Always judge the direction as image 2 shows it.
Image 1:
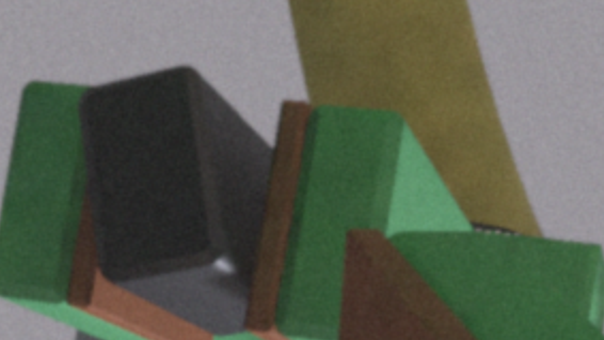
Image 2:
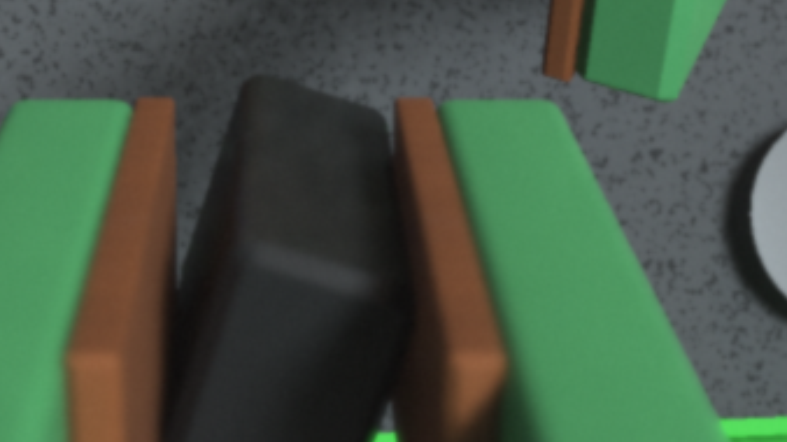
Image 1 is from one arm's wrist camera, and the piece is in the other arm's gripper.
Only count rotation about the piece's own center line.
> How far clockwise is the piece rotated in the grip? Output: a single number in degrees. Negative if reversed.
18
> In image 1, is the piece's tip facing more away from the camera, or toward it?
Toward
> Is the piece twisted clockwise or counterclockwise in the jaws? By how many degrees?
18 degrees clockwise
